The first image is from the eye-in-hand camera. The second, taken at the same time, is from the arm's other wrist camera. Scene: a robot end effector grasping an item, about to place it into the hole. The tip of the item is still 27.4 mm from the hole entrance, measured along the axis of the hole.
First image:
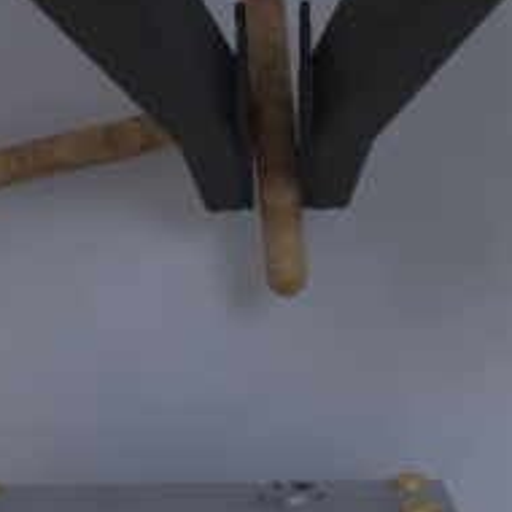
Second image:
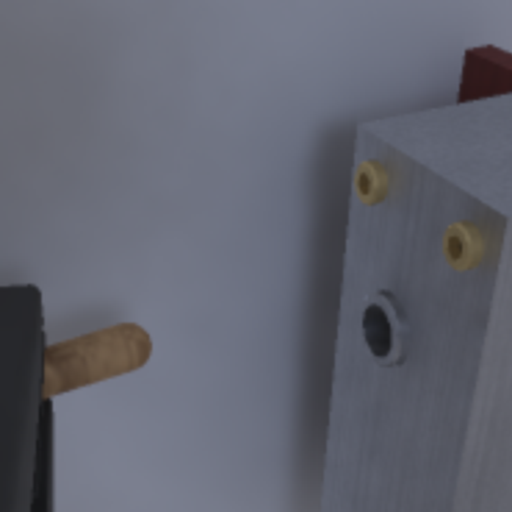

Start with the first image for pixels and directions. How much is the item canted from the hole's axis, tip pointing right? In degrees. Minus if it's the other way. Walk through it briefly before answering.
Tip at (288, 297)
30 mm back along its center line: (271, 98)
If it were straight, that would be at (283, 99)
The difference has a component of 12.0 px left
At about 6.61 px/mm, that's 12.0 / 6.61 = 1.8 mm
Its back end leans asin(1.8 / 30) = 3° that way, so its tip points right
=> 3

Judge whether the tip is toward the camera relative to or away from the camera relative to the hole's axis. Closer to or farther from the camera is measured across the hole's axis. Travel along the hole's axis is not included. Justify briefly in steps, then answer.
The first image: tip at (288, 297), hole at (291, 486)
The second image: tip at (149, 340), hole at (377, 331)
Let g be the gap along the axis, d the offset away from the first image's camera, and s the offset to the right in the first image
s ≈ 0.3 mm
In the first image it looks 28.9 mm out along the axis: 0.98 g + 0.2 d = 28.9
In the second image it looks -5.7 mm across the axis (down is positive): -0.54 d - 0.84 s = -5.7
Solving: g = 27.4 mm, d = 10.1 mm
=> Away
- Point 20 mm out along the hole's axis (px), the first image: (287, 349)
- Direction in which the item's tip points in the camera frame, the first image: [0.09, 0.99, 0.11]
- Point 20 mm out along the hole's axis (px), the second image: (233, 364)
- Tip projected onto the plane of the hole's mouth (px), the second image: (338, 297)
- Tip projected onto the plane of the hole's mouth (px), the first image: (292, 473)

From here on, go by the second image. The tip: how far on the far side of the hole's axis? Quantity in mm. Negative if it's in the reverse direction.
8.5

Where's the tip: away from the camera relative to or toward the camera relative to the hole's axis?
Away
